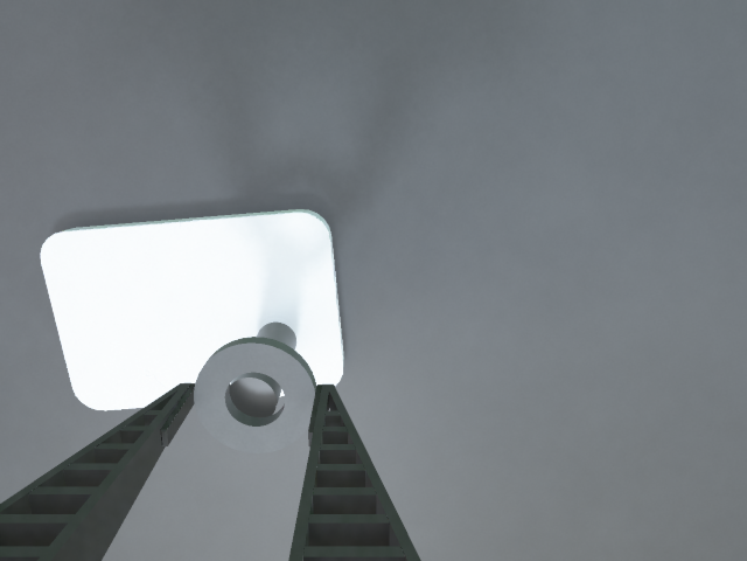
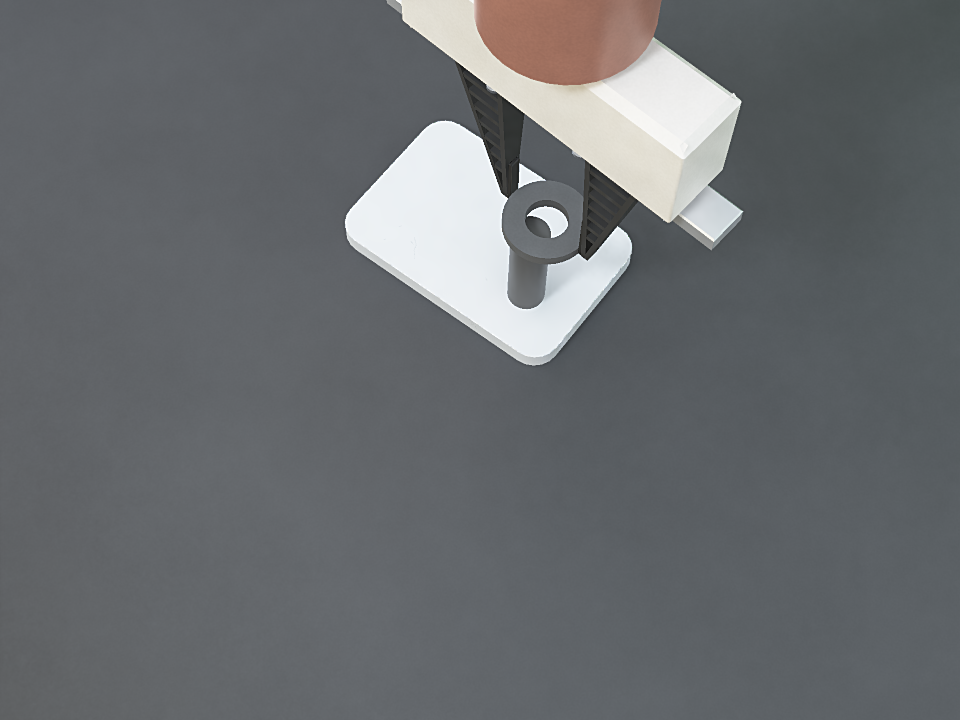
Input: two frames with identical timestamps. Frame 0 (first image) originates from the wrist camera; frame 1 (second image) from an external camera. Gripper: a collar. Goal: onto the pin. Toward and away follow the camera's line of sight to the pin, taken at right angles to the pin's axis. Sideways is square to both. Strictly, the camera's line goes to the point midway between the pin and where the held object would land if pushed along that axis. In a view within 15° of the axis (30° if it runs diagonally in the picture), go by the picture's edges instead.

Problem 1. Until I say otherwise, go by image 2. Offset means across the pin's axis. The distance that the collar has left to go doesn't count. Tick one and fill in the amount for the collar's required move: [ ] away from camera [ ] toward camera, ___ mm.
Toward camera, 1.8 mm
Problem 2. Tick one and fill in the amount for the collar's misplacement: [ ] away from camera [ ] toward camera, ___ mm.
Away from camera, 1.8 mm
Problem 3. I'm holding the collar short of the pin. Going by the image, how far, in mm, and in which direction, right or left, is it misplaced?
5.0 mm, right
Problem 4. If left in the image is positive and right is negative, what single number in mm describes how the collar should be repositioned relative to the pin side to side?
+5.0 mm
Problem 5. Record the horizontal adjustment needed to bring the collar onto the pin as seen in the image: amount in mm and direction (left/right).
5.0 mm left
